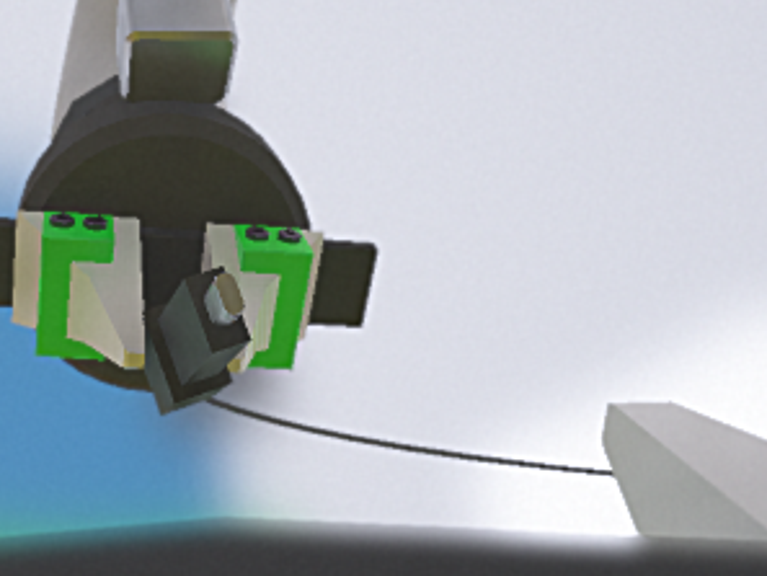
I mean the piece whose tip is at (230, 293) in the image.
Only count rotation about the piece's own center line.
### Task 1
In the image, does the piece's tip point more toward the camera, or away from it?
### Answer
toward
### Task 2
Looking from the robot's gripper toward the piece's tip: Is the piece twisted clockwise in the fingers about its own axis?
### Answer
yes
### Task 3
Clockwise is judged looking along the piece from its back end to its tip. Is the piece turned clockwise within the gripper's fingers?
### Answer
yes
